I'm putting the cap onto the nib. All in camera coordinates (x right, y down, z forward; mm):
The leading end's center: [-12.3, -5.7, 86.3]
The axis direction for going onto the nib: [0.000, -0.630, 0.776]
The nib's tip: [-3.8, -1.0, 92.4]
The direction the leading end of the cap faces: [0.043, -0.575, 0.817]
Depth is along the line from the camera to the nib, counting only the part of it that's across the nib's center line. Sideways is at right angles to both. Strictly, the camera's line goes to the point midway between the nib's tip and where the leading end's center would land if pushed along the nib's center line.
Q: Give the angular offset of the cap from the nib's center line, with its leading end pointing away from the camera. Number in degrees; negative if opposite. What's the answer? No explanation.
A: 4
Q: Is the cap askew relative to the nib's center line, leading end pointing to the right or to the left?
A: Right
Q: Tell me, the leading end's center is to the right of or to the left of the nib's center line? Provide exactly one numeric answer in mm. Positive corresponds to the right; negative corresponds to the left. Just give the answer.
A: -9.4
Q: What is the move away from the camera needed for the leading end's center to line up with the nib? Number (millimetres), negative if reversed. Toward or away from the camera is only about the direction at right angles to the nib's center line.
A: 6.1
